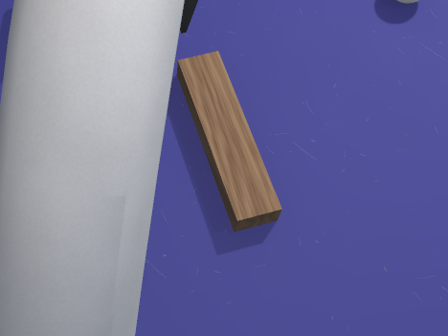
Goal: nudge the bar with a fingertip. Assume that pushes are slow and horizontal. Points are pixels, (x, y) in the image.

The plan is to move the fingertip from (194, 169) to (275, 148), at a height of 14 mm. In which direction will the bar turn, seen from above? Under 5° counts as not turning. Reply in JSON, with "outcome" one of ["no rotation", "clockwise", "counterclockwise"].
{"outcome": "counterclockwise"}

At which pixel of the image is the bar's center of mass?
(225, 137)

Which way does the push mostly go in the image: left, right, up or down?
right
